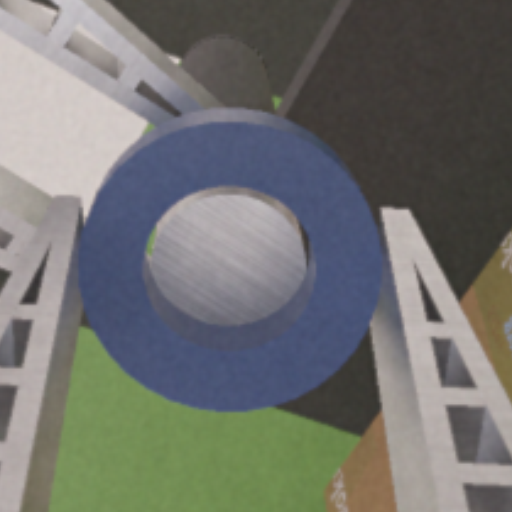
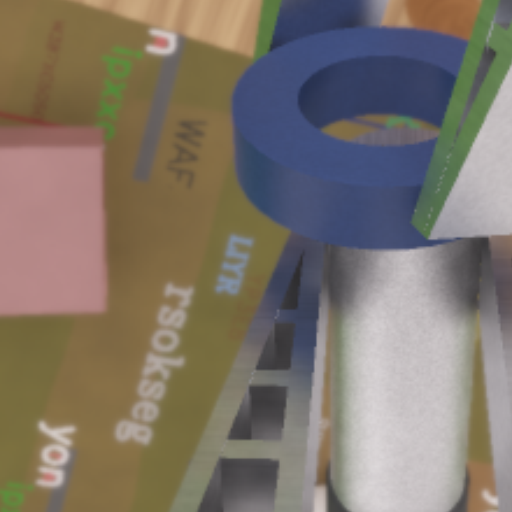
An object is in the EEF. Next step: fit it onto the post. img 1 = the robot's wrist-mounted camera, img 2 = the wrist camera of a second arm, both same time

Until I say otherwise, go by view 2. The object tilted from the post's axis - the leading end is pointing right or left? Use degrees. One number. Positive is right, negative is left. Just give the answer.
0
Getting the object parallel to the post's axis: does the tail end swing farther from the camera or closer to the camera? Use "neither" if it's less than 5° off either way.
neither
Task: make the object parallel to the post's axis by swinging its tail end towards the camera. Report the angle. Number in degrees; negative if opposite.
0
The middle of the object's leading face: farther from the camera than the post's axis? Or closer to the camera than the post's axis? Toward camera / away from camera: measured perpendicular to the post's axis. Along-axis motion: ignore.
closer
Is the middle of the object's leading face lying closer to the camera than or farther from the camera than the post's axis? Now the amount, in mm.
closer, 2.3 mm
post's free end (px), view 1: (228, 269)
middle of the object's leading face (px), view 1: (228, 248)
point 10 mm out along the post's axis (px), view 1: (229, 293)
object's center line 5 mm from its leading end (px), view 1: (228, 259)
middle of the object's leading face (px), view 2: (382, 159)
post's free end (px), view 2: (407, 170)
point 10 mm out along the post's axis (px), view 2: (409, 106)
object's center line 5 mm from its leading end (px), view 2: (383, 127)
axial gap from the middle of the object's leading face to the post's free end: 3.3 mm
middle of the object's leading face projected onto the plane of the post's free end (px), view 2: (382, 179)
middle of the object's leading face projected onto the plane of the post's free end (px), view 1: (228, 241)
